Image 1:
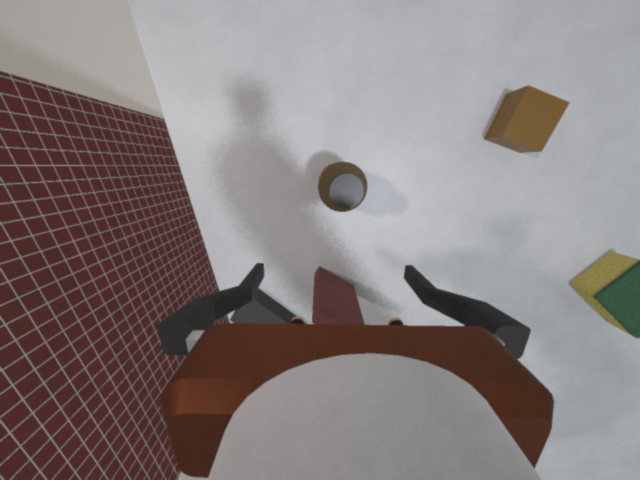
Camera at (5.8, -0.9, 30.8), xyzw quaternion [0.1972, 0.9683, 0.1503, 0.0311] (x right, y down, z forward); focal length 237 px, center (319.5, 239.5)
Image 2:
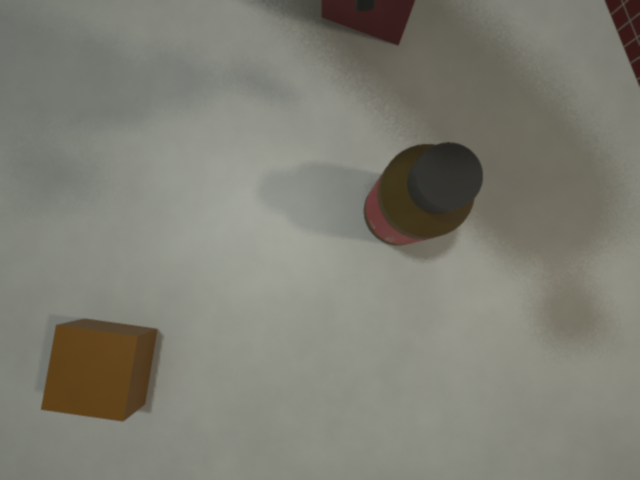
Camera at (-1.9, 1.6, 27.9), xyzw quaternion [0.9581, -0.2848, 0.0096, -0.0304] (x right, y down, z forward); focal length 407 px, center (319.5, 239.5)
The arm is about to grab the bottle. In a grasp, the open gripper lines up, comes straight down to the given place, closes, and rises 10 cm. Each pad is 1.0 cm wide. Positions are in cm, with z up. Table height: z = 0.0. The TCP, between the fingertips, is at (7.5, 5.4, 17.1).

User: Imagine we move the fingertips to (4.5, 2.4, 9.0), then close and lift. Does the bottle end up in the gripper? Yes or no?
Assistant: Yes

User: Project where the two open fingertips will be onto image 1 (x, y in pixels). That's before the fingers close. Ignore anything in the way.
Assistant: (299, 193) and (397, 194)

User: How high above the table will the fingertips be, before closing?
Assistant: 9.0 cm

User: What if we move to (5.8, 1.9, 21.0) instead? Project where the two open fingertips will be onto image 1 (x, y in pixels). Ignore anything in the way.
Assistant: (242, 227) and (450, 230)

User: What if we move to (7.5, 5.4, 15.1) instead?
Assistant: (270, 258) and (394, 260)
